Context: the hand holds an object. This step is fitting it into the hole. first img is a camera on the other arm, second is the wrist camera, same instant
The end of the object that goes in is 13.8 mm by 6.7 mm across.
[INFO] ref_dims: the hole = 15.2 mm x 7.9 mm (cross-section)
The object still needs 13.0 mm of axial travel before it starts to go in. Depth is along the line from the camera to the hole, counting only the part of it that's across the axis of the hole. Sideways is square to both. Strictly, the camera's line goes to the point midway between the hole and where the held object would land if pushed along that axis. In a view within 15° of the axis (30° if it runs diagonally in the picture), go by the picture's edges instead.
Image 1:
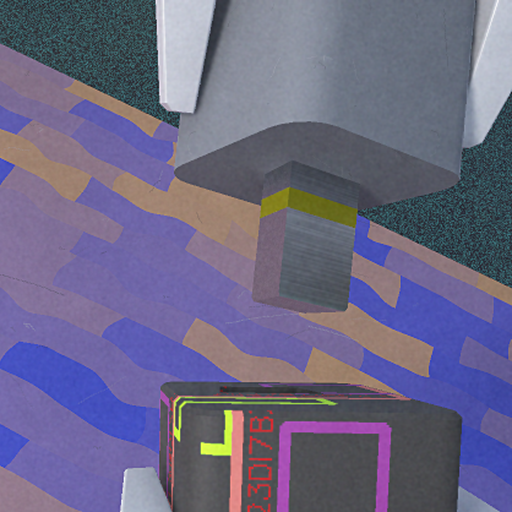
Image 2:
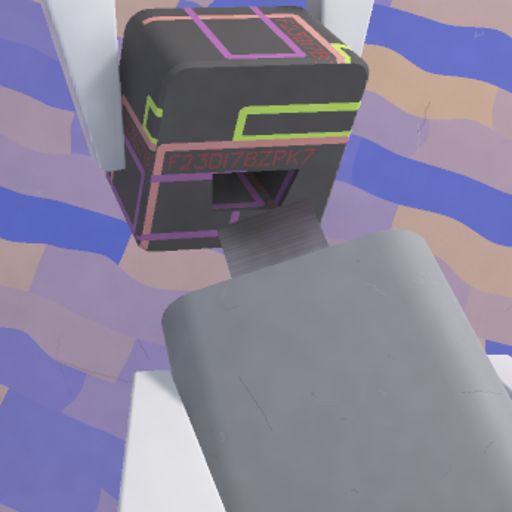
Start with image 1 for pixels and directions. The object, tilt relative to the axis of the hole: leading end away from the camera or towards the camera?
towards

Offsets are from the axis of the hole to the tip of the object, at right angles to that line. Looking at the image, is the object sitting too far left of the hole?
No

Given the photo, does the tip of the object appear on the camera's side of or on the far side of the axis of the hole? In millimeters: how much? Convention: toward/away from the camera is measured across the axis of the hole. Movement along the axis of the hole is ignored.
camera's side, 1 mm

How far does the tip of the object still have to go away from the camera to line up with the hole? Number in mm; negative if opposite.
1

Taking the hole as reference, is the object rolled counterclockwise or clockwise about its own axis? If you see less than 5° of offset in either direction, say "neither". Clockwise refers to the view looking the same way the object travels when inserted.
counterclockwise

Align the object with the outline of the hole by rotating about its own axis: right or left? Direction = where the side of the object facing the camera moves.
left

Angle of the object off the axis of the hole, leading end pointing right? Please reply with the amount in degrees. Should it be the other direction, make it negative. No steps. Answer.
-4

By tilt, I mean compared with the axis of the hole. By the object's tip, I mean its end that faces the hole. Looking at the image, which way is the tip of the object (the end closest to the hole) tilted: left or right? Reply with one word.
left

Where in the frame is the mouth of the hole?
(264, 389)

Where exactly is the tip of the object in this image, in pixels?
(295, 305)

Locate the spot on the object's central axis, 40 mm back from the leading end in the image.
(322, 47)

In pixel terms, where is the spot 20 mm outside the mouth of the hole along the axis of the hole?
(268, 259)

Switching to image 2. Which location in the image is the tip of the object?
(266, 226)

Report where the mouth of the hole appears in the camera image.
(251, 191)

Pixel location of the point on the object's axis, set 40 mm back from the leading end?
(352, 464)

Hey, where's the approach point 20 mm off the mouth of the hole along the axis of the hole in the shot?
(303, 266)

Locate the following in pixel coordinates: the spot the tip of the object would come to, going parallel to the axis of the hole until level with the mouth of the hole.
(234, 180)

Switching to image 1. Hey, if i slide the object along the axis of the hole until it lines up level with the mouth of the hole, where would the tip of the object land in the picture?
(292, 392)

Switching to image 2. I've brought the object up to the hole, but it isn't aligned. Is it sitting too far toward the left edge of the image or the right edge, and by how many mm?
The left edge, 1 mm

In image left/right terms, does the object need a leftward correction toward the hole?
No
